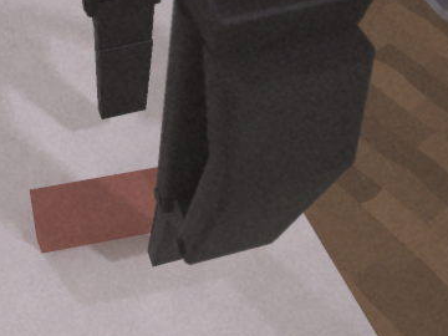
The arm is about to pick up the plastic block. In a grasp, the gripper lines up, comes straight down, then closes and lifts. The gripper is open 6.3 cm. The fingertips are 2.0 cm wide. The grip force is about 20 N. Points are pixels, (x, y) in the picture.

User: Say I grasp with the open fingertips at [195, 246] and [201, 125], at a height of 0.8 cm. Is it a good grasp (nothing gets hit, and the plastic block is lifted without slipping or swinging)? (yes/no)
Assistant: no
